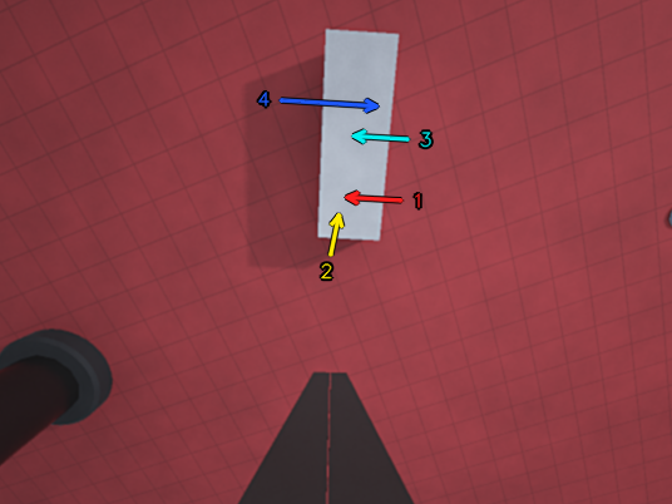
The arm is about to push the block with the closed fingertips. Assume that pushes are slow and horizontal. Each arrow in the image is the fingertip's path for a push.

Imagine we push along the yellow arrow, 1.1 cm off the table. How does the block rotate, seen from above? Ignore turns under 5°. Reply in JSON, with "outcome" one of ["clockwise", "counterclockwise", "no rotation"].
{"outcome": "no rotation"}
